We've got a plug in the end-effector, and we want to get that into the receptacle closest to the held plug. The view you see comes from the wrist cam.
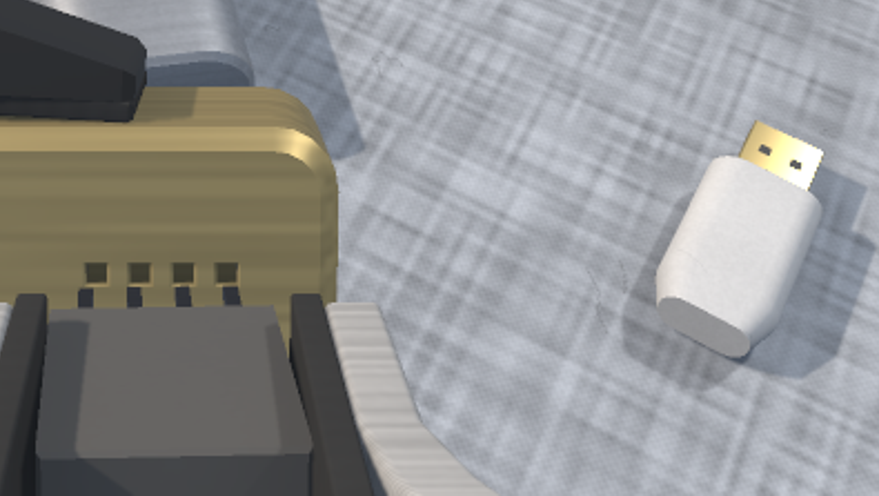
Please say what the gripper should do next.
Tilt the plug's rear end 3 deg left, pivoting on its tip. Move the plug 2.5 mm to the far side. Then guide it straight in.

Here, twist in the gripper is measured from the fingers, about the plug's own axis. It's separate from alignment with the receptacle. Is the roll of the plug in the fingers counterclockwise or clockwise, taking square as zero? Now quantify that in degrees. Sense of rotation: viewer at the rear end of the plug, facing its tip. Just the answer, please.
0 deg
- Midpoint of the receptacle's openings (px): [161, 274]
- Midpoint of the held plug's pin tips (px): [158, 293]
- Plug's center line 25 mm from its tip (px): [173, 465]
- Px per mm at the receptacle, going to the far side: 12.0
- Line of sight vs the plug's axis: 22 deg
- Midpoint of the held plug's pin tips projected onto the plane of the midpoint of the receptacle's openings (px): [159, 244]
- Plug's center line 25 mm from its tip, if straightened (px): [153, 457]
